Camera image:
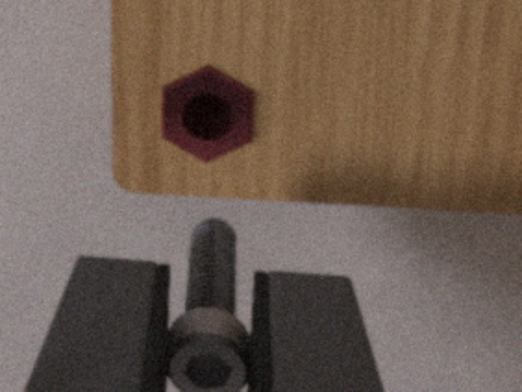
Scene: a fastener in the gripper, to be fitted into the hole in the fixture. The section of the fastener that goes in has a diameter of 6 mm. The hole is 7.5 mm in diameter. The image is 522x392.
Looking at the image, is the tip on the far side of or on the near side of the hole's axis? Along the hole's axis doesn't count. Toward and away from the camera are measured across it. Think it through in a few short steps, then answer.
Tip at (213, 235), hole at (207, 117)
Gap along the axis ≈ 15.5 mm
Pushed straight in, it lands at (216, 175)
Its miss has a component of 57.3 px to the far side
Scale that way ≈ 6.23 px/mm
Offset = 57.3 / 6.23 = 9.2 mm
Answer: far side
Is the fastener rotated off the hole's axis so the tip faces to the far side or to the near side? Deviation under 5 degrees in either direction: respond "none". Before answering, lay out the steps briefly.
If it were straight, the fastener would be seen about 33° from end-on
It's seen about 36° from end-on
Its tail end leans 36 - 33 = 3° to the far side, so its tip points to the near side
Answer: none
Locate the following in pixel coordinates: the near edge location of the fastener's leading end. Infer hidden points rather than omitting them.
(215, 216)
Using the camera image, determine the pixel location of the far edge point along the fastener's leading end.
(212, 254)
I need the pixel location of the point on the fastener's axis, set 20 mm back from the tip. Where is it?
(208, 345)
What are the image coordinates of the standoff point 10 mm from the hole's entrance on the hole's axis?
(204, 151)
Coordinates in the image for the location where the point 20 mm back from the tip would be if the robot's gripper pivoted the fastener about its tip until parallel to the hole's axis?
(208, 337)
